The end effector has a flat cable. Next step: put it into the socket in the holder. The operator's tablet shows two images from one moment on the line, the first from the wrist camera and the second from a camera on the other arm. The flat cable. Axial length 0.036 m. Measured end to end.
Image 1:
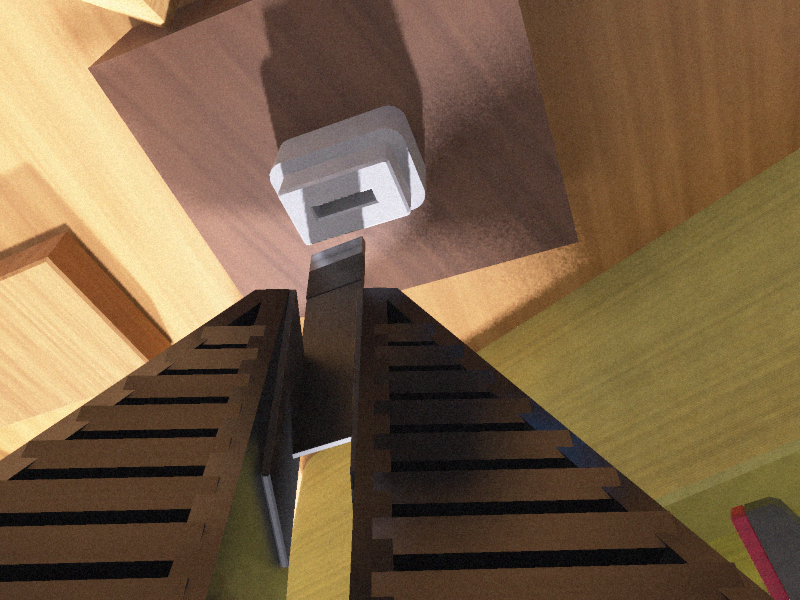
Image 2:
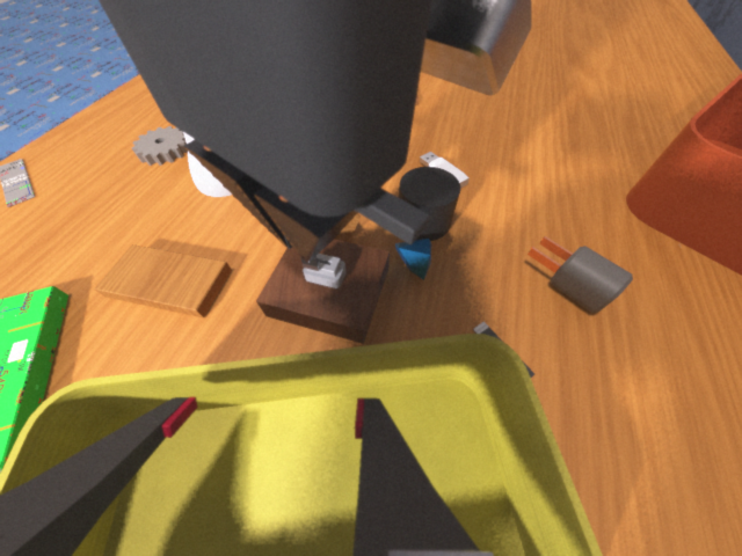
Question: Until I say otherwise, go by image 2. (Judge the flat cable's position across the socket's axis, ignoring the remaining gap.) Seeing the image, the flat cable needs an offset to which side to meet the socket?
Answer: The right
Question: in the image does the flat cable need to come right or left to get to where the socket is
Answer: right
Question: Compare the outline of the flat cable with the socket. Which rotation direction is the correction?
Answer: Clockwise
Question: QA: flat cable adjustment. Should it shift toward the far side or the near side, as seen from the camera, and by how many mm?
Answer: Far side, 3.0 mm
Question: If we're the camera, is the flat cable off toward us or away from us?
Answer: toward us
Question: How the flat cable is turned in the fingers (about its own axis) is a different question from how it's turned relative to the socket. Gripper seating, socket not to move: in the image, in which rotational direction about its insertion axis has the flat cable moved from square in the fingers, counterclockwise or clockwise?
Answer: Counterclockwise
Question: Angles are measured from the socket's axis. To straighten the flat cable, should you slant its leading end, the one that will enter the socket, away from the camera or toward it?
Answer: toward
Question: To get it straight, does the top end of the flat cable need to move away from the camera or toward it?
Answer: Away
